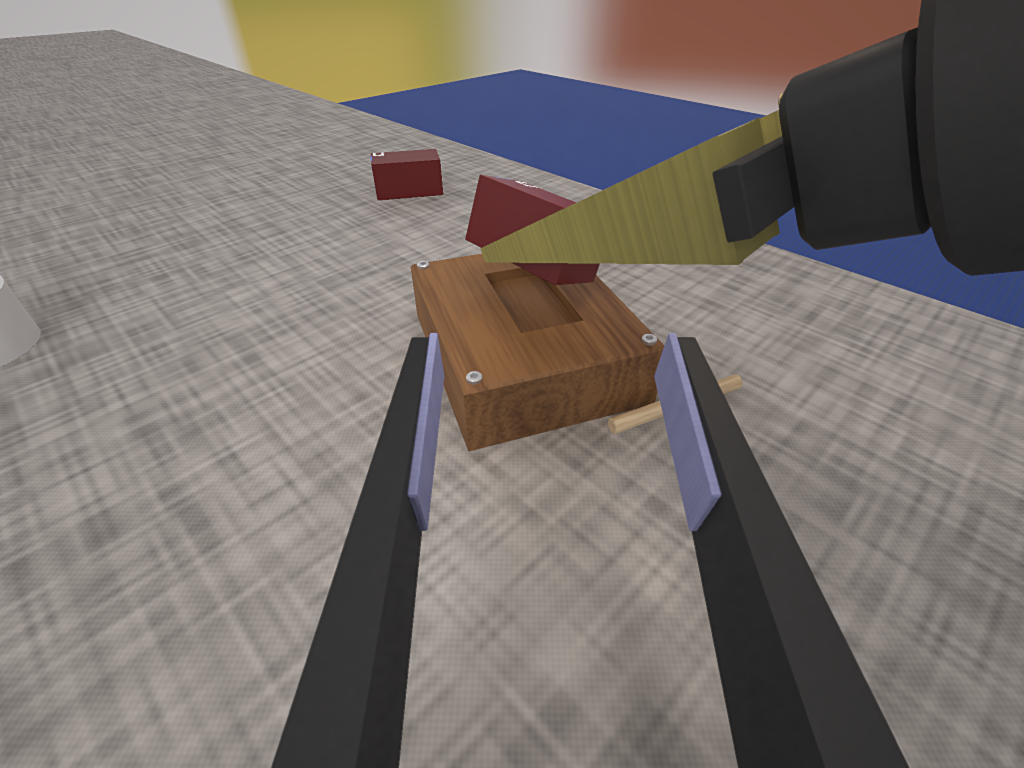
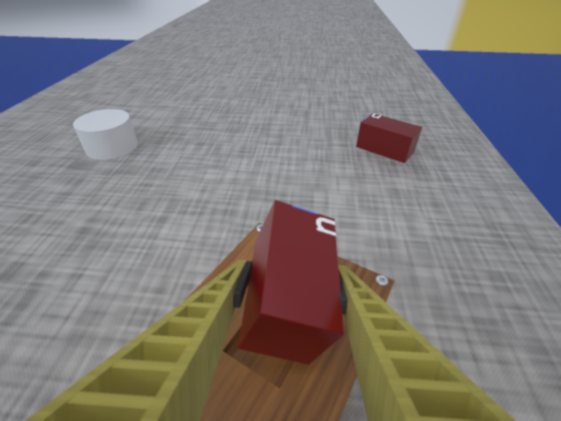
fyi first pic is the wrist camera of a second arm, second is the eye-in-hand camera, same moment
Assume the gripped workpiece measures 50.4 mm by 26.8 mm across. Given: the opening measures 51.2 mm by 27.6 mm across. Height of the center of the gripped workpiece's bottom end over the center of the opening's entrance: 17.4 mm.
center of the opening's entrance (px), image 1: (530, 295)
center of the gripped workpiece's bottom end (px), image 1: (528, 260)
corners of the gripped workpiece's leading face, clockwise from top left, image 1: (464, 239), (506, 241), (593, 282), (555, 285)
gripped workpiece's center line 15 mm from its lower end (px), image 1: (538, 225)
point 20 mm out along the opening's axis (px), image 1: (532, 253)
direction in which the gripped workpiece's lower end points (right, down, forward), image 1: [-0.26, 0.86, 0.44]
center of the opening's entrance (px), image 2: (283, 318)
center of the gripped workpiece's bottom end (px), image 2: (279, 294)
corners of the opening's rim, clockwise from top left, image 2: (285, 266), (335, 290), (280, 388), (222, 350)
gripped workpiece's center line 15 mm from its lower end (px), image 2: (292, 274)
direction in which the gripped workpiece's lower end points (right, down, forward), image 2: [-0.34, 0.67, 0.66]
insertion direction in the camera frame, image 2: [-0.01, 0.76, 0.65]
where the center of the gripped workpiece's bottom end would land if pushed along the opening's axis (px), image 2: (278, 317)
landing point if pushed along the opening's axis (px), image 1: (527, 297)
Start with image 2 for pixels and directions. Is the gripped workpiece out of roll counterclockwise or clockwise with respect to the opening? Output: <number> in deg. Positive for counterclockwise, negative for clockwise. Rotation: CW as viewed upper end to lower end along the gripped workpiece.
+27
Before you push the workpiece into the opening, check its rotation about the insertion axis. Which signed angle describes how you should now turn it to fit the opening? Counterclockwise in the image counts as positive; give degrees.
-27°
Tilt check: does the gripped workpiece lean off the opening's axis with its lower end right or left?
left
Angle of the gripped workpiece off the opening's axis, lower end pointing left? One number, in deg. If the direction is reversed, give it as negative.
+20
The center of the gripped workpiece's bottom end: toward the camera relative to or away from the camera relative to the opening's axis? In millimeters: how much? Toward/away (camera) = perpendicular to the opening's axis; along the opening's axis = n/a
away, 0.4 mm
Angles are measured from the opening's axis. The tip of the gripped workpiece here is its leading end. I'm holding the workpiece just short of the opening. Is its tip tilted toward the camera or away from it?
Away from the camera.
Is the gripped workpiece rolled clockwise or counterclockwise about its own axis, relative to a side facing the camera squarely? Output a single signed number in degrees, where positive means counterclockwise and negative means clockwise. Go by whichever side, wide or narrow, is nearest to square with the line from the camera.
+26
